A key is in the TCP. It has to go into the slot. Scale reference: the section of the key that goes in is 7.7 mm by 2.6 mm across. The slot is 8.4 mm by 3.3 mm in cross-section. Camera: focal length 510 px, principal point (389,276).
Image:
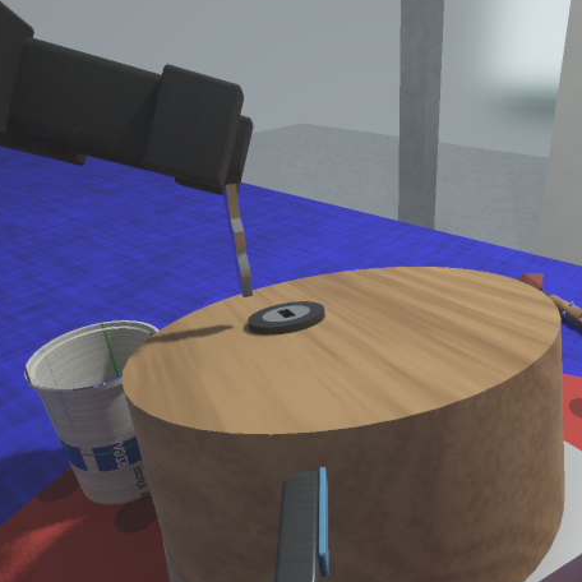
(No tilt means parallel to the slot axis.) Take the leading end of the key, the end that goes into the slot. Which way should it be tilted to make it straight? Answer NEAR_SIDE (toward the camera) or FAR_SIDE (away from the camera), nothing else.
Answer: NEAR_SIDE
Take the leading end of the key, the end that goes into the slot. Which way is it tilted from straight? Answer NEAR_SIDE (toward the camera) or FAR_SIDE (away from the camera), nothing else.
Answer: FAR_SIDE
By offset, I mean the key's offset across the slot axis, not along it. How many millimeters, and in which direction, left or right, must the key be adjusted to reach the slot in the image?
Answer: 10 mm, right
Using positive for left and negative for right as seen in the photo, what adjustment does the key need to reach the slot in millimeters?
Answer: -10 mm
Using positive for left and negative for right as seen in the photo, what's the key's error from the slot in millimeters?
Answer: +10 mm
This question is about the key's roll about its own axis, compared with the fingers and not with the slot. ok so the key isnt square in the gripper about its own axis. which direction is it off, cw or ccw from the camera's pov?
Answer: ccw
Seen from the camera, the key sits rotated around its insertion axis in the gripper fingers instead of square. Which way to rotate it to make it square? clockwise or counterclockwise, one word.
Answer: clockwise
